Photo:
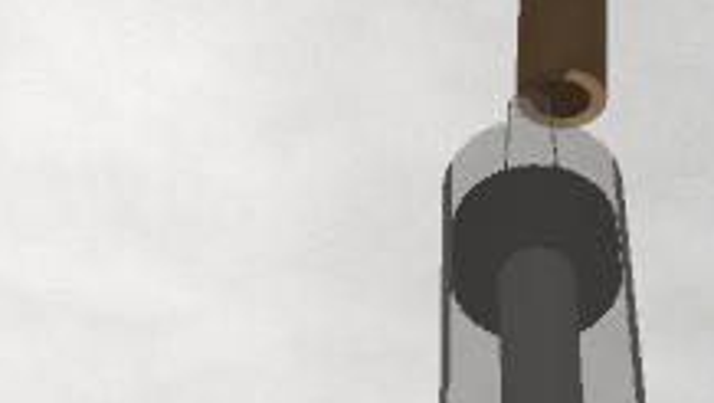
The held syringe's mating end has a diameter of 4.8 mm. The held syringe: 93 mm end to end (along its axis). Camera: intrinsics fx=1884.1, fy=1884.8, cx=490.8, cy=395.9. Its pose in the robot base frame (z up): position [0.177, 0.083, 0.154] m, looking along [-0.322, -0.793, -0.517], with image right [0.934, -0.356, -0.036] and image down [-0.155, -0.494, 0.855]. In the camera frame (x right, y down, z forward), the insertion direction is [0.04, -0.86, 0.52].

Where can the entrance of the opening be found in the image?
(560, 99)
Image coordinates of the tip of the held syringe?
(528, 106)
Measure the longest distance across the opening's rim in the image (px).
60 px
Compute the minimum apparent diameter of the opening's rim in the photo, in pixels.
39 px
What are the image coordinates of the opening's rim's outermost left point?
(530, 98)
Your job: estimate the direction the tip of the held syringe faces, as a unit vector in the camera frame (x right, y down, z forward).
[-0.01, -0.68, 0.73]
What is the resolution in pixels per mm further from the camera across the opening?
7.1
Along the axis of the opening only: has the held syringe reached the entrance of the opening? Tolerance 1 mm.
yes
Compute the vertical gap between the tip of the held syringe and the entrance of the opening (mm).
0.9 mm
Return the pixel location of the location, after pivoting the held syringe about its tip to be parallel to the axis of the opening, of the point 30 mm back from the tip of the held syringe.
(519, 386)
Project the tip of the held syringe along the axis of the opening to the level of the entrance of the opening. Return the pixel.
(529, 98)
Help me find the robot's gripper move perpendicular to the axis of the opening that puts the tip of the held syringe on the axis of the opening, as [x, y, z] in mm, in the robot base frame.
[2.7, -1.0, 0.0]
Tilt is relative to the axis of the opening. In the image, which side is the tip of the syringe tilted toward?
Left
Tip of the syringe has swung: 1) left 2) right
1
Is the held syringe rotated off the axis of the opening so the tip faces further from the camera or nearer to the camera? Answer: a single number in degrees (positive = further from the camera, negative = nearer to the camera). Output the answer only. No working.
16
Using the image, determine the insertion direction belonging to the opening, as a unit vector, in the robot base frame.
[0.00, 0.00, -1.00]
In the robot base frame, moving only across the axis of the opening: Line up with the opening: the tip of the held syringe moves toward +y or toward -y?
-y
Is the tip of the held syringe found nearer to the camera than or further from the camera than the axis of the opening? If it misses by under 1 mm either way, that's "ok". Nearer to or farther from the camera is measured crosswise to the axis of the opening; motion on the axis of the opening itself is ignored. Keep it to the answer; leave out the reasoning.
ok
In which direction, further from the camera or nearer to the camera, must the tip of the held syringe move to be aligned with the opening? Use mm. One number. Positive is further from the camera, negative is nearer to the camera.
0.0
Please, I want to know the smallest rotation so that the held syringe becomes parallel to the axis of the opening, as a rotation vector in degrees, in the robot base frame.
[14, -8, 0]
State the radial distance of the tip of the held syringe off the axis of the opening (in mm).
2.9 mm
